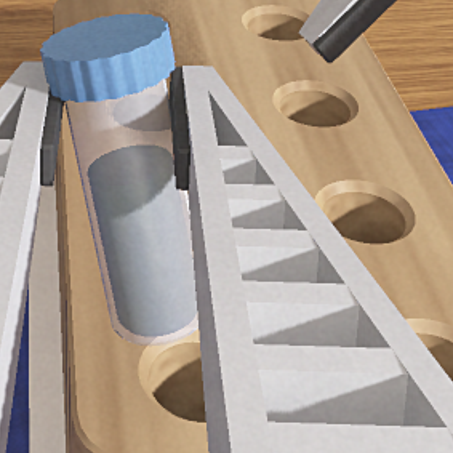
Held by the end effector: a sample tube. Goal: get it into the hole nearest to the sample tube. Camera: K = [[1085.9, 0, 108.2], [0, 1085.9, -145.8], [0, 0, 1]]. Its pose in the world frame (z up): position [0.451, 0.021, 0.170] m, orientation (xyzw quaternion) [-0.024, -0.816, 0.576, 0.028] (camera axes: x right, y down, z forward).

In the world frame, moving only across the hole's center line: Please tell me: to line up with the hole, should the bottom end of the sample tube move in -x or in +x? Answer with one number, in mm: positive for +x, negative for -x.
-6.3
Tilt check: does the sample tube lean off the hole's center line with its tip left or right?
right
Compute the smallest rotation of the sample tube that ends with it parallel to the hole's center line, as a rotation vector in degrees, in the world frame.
[-11, -11, 0]
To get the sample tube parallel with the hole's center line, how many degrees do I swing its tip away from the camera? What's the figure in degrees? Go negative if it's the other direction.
9.2
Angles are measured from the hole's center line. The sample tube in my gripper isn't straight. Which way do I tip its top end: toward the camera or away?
Toward the camera.
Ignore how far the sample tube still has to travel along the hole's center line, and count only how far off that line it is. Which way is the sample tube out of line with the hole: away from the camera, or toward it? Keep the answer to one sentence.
It is out of line toward the camera.
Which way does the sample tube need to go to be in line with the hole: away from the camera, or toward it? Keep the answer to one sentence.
It needs to go away from the camera.
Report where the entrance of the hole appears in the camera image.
(199, 372)
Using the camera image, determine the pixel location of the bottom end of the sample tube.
(160, 317)
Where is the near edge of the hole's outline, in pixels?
(197, 413)
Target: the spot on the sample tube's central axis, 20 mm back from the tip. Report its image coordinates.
(136, 197)
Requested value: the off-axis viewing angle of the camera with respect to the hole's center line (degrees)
45.3
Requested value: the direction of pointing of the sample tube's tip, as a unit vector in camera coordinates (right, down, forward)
[0.19, 0.97, 0.16]
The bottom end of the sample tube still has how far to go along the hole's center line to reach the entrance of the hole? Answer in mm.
10.4 mm
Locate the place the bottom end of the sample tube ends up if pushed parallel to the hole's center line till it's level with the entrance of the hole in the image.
(158, 371)
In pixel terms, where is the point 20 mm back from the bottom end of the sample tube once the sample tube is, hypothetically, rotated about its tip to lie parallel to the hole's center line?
(165, 208)
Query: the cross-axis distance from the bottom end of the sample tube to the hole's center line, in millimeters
6.3
